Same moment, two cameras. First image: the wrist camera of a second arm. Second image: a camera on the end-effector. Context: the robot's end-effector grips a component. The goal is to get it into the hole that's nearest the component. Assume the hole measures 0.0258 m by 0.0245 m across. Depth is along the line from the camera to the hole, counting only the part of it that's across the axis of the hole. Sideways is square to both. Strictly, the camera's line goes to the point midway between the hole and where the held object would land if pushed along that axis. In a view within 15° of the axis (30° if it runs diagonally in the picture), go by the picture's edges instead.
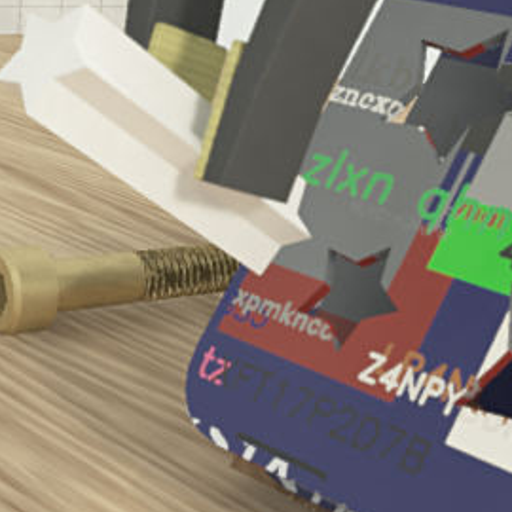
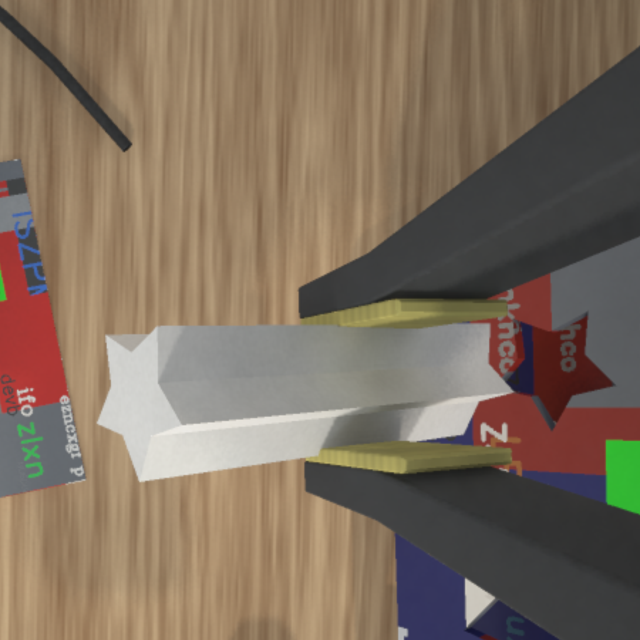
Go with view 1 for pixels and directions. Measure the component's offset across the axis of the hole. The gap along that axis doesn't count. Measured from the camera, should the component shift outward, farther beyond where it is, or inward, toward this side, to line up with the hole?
Outward
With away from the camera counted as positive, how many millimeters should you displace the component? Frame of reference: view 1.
0.8 mm
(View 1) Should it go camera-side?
No.
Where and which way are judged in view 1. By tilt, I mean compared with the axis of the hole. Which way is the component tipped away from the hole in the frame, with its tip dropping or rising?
rising
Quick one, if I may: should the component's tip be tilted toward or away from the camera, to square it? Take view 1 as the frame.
Toward
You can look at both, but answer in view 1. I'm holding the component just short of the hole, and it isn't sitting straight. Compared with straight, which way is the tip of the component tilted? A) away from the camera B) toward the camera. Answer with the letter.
A
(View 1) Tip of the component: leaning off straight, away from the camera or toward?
Away
